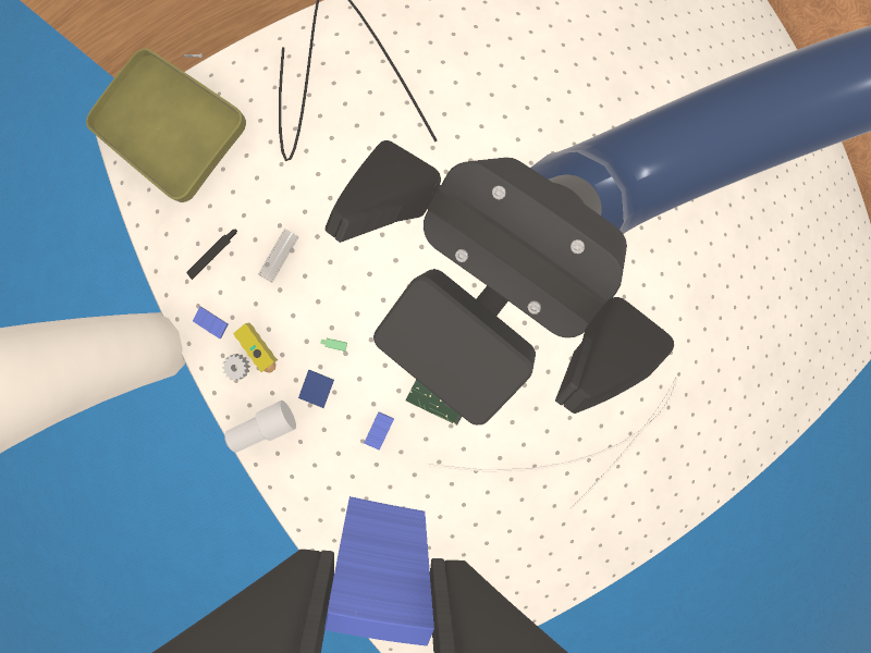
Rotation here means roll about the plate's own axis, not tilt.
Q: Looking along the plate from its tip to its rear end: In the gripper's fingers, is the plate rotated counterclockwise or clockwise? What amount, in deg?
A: 8.4° counterclockwise

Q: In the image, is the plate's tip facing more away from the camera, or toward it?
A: Away

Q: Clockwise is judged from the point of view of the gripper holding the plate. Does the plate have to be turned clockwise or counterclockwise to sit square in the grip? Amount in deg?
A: 8.4° counterclockwise

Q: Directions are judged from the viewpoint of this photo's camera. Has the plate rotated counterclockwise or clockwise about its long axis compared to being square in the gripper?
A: Clockwise

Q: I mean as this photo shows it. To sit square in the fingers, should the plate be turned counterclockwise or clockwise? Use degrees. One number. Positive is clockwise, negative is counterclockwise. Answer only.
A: -8.4
